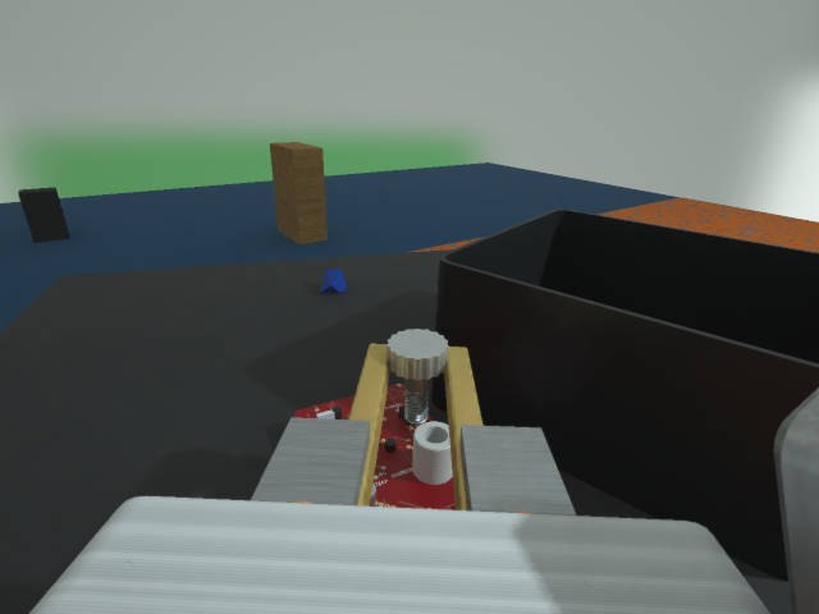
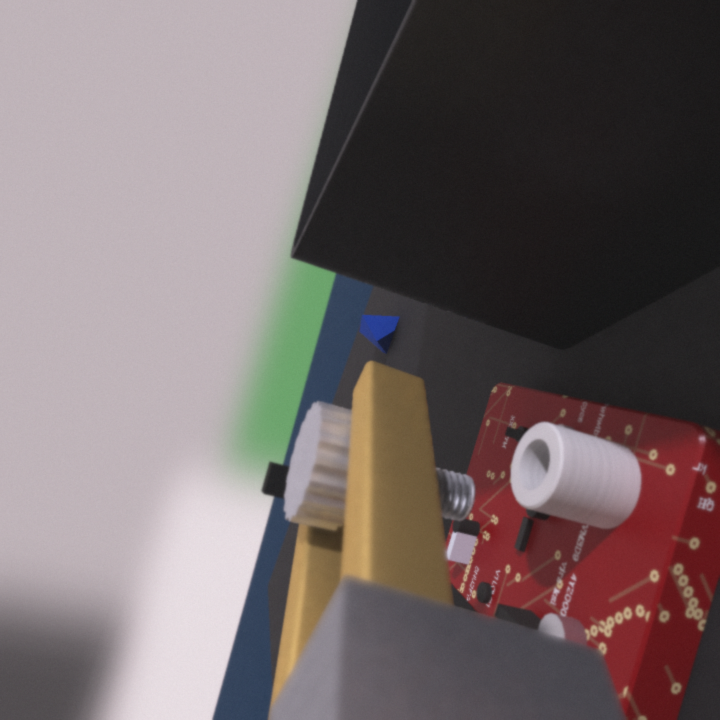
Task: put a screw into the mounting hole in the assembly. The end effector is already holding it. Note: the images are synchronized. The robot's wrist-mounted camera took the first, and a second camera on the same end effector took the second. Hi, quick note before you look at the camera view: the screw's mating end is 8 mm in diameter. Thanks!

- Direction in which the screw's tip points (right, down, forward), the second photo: [0.93, 0.27, 0.24]
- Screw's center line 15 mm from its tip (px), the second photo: [383, 479]

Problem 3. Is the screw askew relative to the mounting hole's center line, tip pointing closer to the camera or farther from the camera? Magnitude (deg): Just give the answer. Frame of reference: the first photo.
1° farther

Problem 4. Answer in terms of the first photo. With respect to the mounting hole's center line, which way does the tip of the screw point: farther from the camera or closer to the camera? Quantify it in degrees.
1° farther
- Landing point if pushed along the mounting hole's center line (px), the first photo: [415, 443]
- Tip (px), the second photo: [464, 498]

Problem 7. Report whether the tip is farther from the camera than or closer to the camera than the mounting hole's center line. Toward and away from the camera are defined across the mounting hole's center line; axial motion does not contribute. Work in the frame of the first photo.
Closer
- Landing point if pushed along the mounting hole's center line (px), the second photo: [523, 513]

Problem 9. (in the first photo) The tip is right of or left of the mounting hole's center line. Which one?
Left

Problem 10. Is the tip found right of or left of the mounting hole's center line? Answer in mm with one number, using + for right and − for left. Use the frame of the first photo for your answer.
-7
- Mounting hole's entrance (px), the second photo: [534, 464]
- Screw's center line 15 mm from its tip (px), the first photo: [417, 380]
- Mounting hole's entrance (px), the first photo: [435, 434]
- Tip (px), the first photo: [416, 417]
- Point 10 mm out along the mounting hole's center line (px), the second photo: [484, 450]
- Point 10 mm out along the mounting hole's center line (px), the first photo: [436, 412]

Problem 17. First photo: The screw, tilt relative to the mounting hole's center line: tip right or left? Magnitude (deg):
1° right
